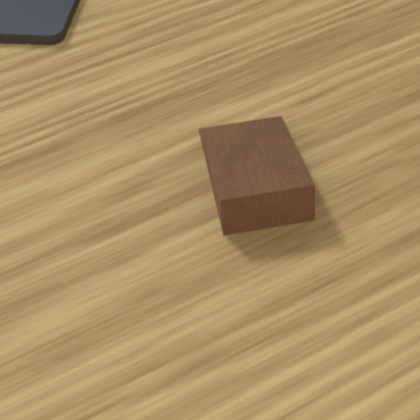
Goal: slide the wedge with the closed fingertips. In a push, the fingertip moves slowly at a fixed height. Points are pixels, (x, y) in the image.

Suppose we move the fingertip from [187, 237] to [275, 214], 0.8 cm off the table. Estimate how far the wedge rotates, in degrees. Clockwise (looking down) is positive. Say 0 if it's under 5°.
-23
